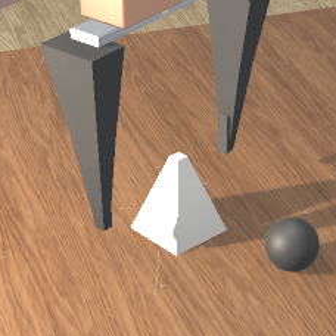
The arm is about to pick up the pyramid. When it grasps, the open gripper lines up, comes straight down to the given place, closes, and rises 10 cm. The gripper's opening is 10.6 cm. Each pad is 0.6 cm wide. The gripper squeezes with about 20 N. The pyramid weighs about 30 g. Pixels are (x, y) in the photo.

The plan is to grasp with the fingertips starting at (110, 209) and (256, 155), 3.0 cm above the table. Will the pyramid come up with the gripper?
Yes.
